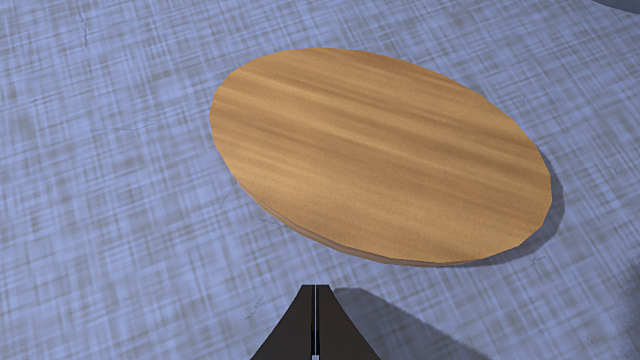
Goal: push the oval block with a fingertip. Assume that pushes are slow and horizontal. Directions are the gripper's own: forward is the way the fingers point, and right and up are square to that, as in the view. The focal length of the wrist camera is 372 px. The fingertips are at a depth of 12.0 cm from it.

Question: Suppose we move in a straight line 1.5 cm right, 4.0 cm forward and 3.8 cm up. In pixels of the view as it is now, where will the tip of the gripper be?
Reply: (356, 139)

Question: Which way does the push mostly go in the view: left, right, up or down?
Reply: up

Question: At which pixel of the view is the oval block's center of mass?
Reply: (372, 153)

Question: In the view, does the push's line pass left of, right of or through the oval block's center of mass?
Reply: Left of it

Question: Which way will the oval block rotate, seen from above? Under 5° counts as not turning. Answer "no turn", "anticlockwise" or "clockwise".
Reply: clockwise

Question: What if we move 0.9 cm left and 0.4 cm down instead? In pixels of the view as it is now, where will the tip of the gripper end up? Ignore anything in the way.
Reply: (289, 306)

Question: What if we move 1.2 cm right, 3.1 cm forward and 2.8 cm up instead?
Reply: (348, 176)
